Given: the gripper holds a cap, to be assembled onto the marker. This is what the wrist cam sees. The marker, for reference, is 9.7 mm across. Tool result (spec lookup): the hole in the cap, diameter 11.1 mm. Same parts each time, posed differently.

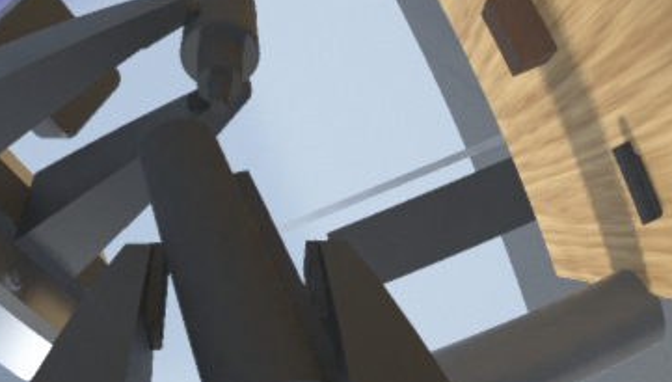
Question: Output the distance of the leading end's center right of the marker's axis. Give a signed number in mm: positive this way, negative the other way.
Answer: -7

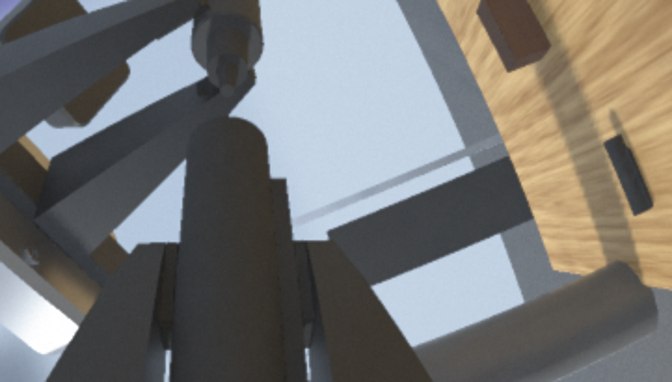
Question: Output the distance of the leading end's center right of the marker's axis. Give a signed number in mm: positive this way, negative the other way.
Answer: 0

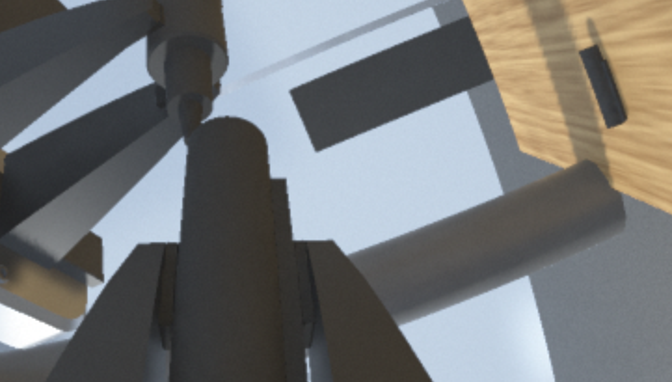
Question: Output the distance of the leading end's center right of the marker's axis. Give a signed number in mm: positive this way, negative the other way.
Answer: +6

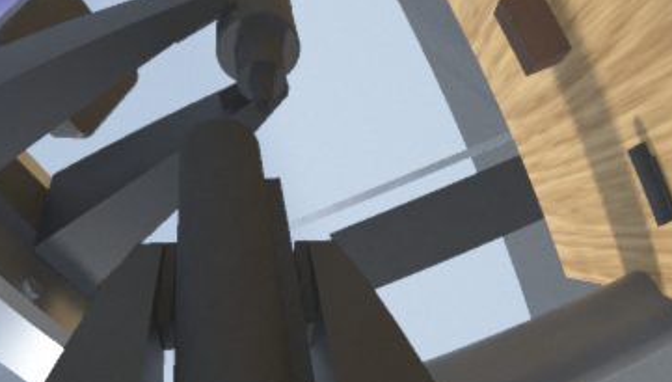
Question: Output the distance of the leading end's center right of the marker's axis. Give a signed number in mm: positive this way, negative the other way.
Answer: -8
